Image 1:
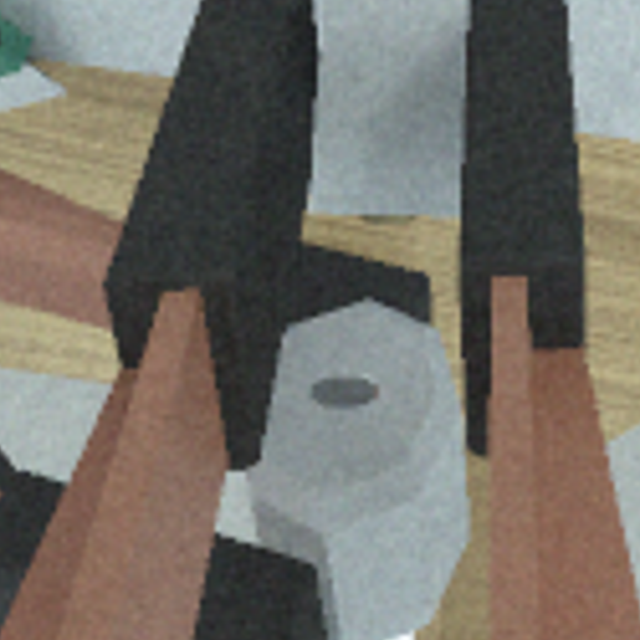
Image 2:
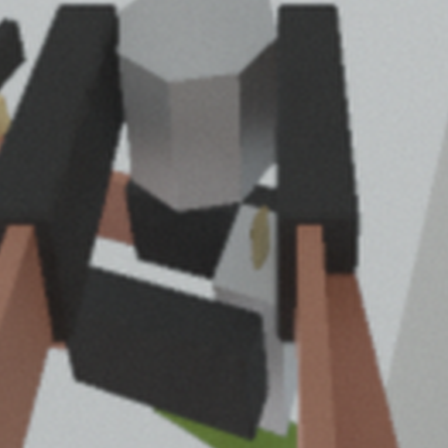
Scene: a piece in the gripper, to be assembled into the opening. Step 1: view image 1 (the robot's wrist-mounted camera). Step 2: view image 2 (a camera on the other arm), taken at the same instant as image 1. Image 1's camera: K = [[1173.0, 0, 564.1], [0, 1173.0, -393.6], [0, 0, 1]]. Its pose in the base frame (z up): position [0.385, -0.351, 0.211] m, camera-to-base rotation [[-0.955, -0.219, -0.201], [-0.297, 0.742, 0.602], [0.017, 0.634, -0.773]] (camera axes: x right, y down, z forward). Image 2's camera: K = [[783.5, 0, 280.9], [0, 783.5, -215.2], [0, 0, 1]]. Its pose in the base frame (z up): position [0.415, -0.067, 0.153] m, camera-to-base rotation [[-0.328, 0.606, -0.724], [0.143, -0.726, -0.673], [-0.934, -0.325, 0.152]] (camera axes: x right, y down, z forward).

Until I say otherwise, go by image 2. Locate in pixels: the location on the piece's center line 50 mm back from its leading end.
(269, 372)

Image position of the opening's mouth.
(205, 158)

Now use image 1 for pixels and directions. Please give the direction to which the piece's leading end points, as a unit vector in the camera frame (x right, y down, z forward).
[-0.10, 0.90, 0.42]

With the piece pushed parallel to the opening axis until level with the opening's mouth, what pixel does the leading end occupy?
(398, 323)

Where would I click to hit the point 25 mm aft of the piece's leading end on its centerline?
(396, 48)

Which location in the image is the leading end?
(387, 215)

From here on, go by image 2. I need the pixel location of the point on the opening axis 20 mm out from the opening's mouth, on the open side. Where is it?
(209, 243)

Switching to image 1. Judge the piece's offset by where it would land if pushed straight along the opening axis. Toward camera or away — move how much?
6.0 mm toward the camera.

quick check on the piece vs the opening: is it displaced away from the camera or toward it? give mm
away from the camera, 6.0 mm

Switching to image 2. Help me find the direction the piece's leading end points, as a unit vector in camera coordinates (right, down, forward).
[-0.03, -0.88, -0.47]

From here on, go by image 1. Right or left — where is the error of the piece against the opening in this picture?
Right

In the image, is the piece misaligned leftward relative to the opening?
No

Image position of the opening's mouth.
(343, 390)

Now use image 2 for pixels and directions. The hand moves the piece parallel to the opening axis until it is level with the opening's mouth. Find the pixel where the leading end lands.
(258, 143)

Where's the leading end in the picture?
(259, 222)

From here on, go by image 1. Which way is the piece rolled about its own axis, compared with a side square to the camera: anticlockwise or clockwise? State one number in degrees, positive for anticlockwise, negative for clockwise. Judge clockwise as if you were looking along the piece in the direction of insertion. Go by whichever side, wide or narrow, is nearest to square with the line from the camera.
-2

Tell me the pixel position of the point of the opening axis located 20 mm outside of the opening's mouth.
(327, 272)
